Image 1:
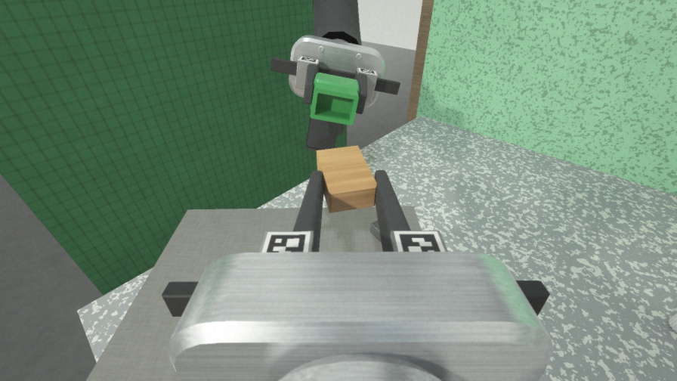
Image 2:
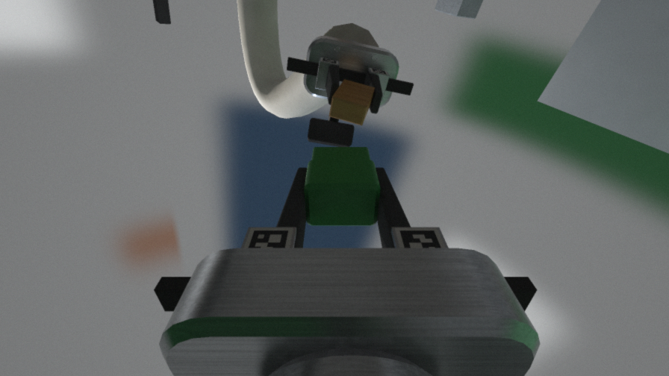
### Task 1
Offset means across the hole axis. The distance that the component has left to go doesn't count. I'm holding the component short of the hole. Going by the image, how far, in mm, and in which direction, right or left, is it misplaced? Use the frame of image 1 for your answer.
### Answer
3.0 mm, right
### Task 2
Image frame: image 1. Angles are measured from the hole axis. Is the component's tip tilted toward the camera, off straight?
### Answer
Yes.
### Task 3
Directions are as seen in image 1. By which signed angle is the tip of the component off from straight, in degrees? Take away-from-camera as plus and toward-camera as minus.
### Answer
-7°
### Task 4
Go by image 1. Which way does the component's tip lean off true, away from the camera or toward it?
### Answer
Toward
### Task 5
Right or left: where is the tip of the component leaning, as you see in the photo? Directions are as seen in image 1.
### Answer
left
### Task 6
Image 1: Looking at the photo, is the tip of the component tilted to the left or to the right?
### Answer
To the left.
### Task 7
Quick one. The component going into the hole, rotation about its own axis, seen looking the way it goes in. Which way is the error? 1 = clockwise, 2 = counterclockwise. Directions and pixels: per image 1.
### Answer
2
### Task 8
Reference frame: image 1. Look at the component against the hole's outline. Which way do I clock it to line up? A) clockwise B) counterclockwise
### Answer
A
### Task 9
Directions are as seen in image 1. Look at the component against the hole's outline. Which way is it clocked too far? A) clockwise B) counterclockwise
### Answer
B
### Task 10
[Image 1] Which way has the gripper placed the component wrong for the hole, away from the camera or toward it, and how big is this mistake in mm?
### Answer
Away from the camera, 15.2 mm.
